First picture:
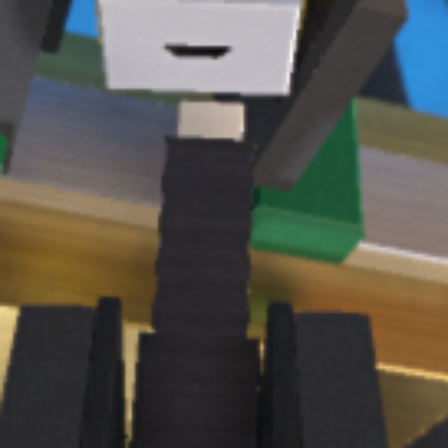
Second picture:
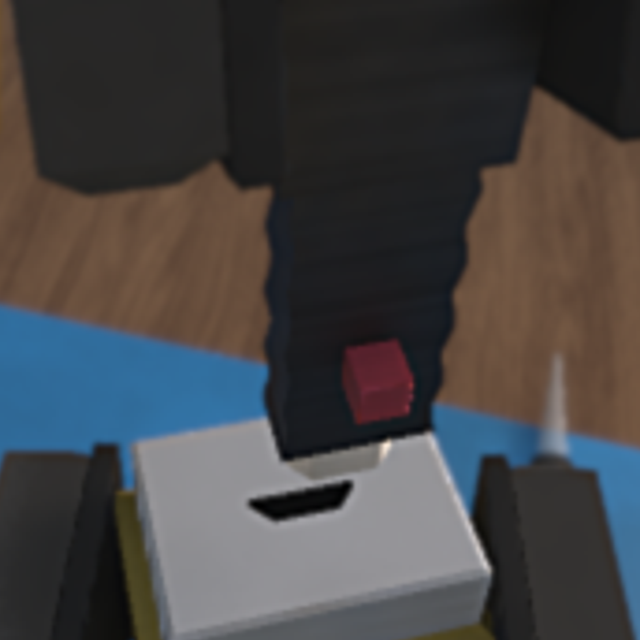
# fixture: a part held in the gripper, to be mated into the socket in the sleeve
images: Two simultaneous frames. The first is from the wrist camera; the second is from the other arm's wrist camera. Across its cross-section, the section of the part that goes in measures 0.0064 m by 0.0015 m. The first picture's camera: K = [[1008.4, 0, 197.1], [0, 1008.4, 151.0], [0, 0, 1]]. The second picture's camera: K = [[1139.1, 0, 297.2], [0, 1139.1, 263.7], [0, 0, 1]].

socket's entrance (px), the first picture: [197, 51]
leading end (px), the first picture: [211, 106]
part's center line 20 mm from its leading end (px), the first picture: [201, 291]
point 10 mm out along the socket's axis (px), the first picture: [193, 133]
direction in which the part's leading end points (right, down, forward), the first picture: [0.05, -0.87, 0.49]
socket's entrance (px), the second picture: [303, 502]
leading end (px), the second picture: [341, 465]
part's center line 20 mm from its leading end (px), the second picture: [367, 221]
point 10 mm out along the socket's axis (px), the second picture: [310, 400]
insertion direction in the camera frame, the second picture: [-0.04, 0.72, 0.69]
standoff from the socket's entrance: 6 mm
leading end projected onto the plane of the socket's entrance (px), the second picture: [336, 519]
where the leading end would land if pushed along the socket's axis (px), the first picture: [213, 62]

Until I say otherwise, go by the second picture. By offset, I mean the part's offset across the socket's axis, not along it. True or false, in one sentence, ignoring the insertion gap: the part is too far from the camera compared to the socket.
False, it is not too far from the camera.

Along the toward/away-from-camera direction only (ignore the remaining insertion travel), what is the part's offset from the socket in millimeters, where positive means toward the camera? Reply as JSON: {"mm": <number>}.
{"mm": 1}

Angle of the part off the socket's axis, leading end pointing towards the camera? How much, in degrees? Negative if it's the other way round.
-3

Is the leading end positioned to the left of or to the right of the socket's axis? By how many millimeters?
right, 2 mm

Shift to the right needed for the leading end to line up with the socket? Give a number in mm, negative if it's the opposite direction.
-2
